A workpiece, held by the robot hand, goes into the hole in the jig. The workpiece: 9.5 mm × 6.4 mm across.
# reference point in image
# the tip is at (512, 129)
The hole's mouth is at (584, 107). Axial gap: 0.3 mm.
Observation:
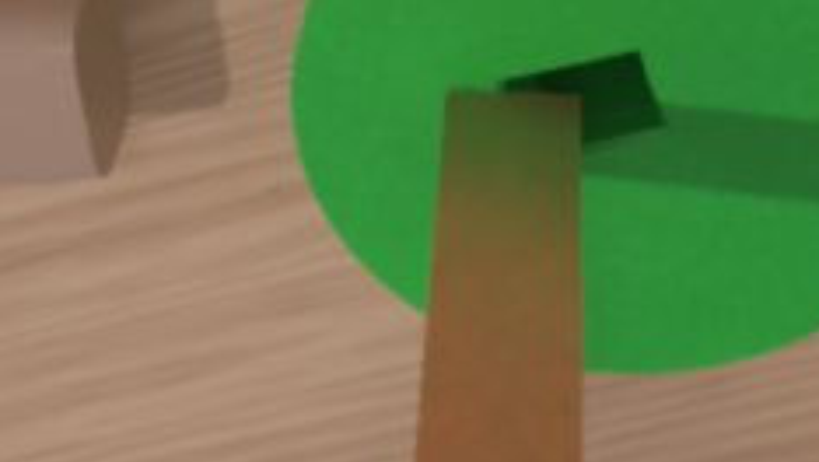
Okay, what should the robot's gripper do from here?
Twist the workpiece 18.7° counterclockwise, as seen from its tail end. Move the workpiece 5.0 mm right and 2.1 mm toward the camera. Then guide it straight in.
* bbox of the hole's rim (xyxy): [502, 53, 665, 159]
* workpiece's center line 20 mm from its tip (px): (504, 321)
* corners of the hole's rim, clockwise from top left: (502, 84), (638, 53), (665, 130), (531, 159)
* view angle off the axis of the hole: 37.0°
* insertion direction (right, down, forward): [0.07, -0.49, 0.87]
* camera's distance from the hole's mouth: 15.3 cm
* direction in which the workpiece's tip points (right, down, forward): [0.04, -0.48, 0.87]
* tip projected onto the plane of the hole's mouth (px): (512, 126)
